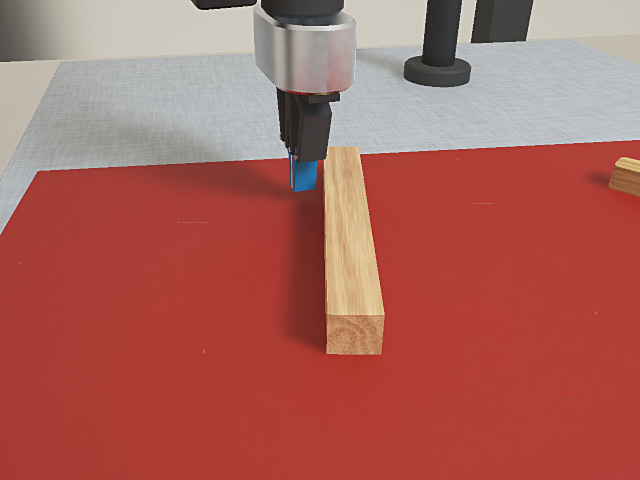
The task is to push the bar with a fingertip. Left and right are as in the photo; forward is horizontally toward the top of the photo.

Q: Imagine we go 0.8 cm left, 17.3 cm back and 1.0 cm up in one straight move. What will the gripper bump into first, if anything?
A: Nothing
